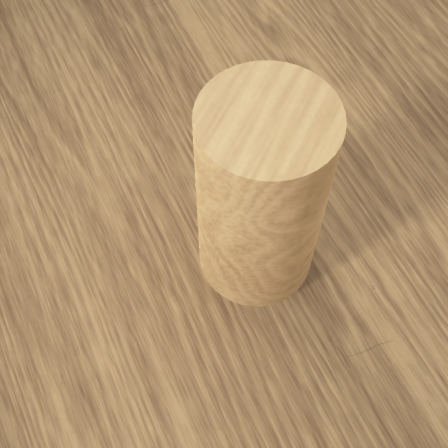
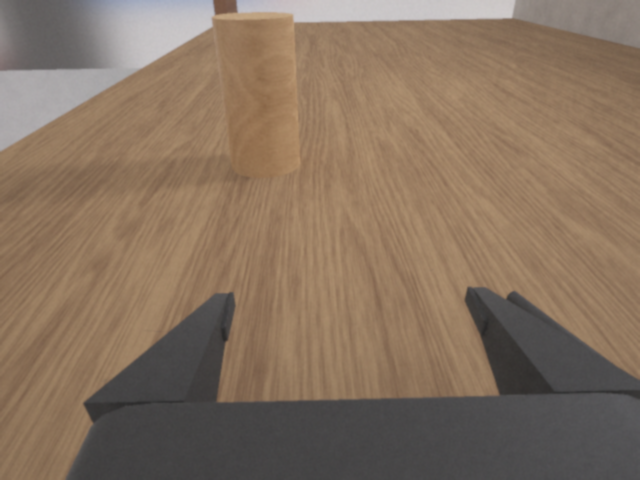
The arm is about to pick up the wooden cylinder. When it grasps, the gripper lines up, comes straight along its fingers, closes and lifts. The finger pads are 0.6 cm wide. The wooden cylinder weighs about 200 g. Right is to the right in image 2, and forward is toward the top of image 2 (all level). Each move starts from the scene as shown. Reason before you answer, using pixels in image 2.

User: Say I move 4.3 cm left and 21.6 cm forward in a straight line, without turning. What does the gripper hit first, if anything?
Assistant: Path of the gripper's tip: (350, 295) to (275, 108)
Height above the table: 5.7 cm to 5.7 cm
Nothing is in the way.
Answer: Nothing

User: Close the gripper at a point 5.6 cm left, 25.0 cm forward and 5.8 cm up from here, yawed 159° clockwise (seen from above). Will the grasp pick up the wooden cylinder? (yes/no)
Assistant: Open fingertips: (206, 20) and (302, 15)
Their height above the table: 11.5 cm
Way in: clear.
The fingers overlap it by 2.9 cm from their tips.
Width at the pads: 5.9 cm
Once gripped, the pads press on it about 5° from head-on.
Weight: about 200 g
Center of mass: (260, 96)
The pads can hold that.
Answer: yes
